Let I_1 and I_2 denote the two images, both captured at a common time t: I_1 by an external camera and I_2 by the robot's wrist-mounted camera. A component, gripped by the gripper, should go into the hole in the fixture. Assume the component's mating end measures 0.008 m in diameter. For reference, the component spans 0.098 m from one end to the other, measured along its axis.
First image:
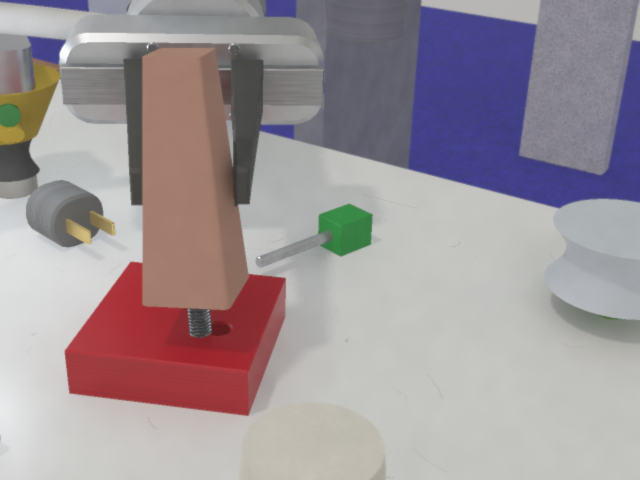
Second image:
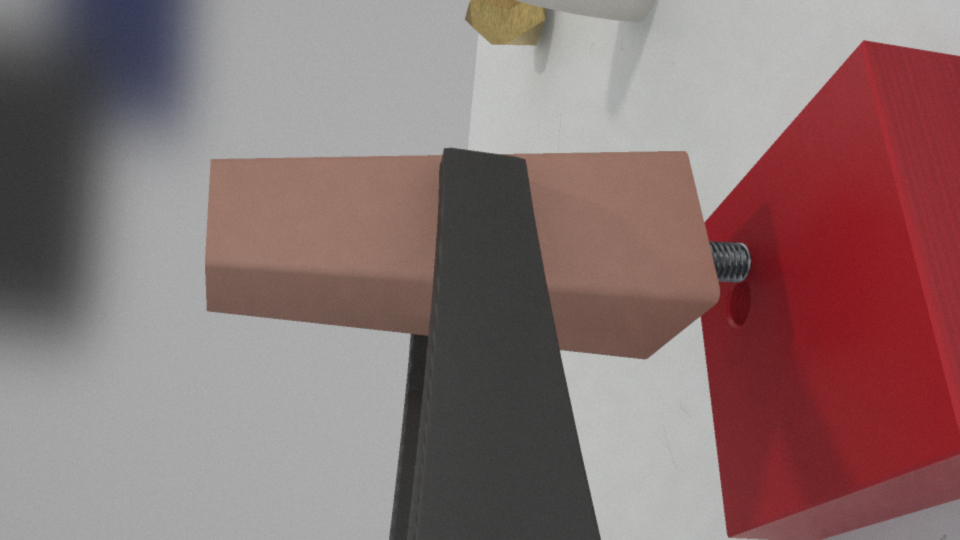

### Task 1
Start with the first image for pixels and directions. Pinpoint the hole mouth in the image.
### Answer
(218, 328)
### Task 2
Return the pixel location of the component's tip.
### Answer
(200, 333)
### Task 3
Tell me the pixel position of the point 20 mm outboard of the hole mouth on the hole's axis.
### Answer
(217, 279)
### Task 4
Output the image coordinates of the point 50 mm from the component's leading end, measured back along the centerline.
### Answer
(190, 198)
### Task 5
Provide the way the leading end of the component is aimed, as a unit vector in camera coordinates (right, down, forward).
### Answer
[0.02, 0.94, 0.35]
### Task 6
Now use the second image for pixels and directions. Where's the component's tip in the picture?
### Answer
(740, 262)
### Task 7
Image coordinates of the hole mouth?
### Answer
(737, 302)
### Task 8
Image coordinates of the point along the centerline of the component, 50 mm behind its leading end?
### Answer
(495, 250)
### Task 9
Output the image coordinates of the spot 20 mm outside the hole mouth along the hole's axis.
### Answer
(641, 292)
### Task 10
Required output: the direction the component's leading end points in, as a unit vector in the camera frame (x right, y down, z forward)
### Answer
[0.96, 0.04, 0.28]
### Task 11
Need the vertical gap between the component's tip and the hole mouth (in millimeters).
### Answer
1.1 mm
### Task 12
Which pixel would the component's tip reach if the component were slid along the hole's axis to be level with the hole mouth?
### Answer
(745, 263)
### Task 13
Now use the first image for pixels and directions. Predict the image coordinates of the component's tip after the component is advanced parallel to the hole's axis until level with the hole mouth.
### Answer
(200, 335)
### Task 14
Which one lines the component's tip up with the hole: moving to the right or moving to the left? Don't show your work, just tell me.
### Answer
Right
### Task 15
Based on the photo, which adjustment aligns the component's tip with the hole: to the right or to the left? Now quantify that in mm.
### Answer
Right, 6.4 mm
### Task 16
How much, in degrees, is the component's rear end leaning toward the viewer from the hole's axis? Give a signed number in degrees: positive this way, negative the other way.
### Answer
-7
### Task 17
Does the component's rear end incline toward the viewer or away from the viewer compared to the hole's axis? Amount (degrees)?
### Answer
Away, 7 deg
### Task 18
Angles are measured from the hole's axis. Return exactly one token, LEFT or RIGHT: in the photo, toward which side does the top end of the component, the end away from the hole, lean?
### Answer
LEFT
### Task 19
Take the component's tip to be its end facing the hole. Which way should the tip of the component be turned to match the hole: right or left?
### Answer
Left
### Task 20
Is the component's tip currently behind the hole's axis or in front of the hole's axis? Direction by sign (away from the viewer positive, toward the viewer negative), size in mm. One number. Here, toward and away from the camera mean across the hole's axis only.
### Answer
-4.6
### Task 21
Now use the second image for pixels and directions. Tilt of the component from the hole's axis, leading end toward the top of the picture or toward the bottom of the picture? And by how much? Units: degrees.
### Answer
Up, 3 deg
